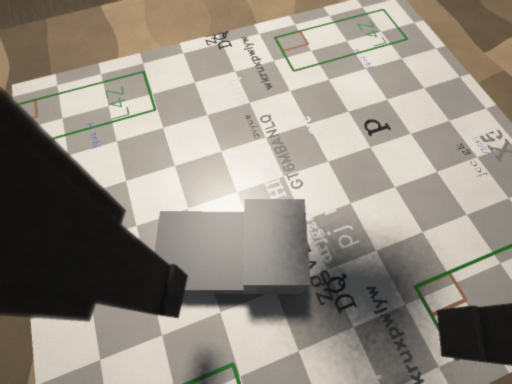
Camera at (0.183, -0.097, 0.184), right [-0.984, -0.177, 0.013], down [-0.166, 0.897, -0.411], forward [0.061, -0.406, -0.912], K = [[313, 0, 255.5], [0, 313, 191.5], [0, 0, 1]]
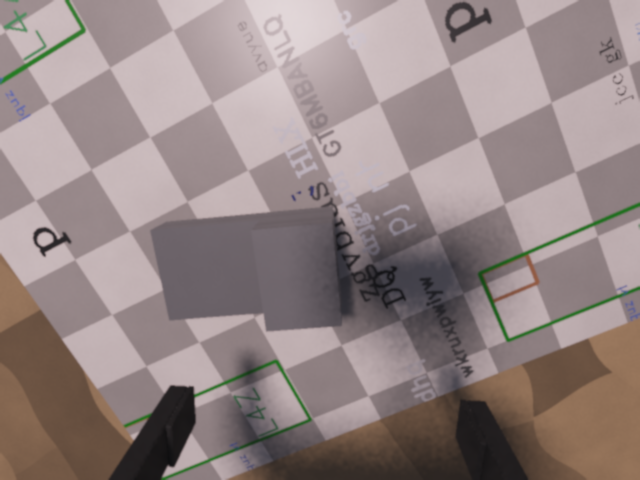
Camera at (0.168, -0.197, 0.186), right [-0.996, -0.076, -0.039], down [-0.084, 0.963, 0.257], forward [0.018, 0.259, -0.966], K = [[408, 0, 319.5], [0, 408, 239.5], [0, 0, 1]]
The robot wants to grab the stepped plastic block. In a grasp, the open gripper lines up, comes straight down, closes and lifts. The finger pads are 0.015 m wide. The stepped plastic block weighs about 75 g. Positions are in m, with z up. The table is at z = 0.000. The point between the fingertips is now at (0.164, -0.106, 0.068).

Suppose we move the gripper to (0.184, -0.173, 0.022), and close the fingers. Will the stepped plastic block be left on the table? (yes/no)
yes
